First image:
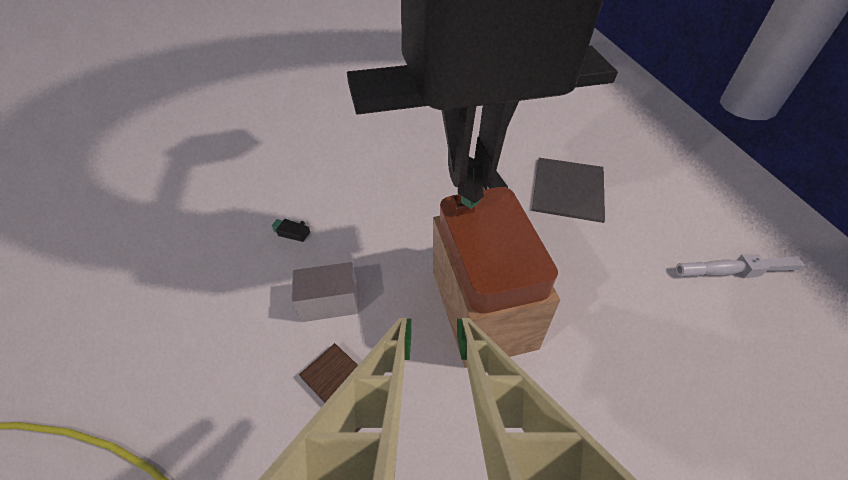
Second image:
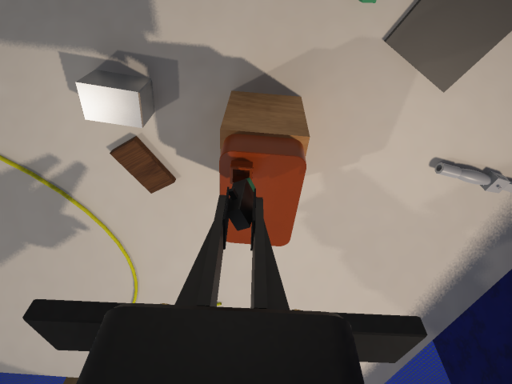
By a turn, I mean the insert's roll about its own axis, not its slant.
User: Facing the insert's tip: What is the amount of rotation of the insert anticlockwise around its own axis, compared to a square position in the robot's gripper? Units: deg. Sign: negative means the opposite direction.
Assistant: -29
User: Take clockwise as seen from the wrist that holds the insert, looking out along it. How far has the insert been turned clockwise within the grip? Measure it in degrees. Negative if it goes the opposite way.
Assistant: -29
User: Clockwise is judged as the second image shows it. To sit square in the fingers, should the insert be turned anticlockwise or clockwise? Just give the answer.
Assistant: Clockwise
